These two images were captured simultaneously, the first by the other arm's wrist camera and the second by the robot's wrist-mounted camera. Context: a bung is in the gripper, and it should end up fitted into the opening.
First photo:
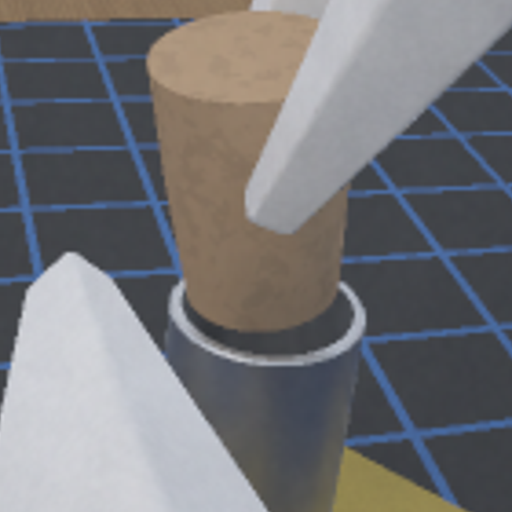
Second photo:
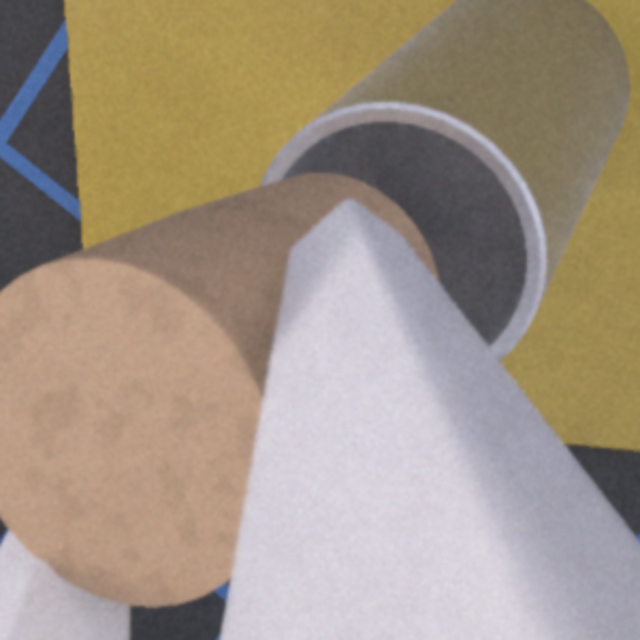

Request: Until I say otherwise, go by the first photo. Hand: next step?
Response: Tilt the bung's tail end 7 degrees right and 6 degrees away from the camera, pivoting on its leading end. Move the bung 1.1 mm right and 3.9 mm away from the camera. Then guide it straight in.
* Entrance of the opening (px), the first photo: [268, 305]
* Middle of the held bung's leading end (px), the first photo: [262, 283]
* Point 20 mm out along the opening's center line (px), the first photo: [283, 168]
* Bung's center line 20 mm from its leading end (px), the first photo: [255, 145]
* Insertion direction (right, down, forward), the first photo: [-0.06, 0.90, 0.44]
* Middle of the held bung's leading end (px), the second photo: [331, 287]
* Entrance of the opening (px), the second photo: [394, 251]
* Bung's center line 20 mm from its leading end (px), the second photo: [206, 371]
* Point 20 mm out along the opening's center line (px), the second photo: [323, 344]
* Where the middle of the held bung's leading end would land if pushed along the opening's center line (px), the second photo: [350, 263]
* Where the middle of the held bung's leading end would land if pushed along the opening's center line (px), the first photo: [258, 321]
